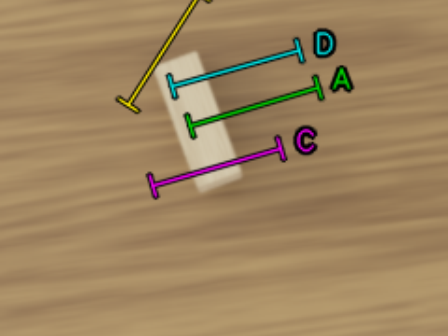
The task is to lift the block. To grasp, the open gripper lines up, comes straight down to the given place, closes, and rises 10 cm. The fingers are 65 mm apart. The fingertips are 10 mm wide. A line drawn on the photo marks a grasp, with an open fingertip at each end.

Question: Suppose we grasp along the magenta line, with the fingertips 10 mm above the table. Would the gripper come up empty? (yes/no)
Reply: no
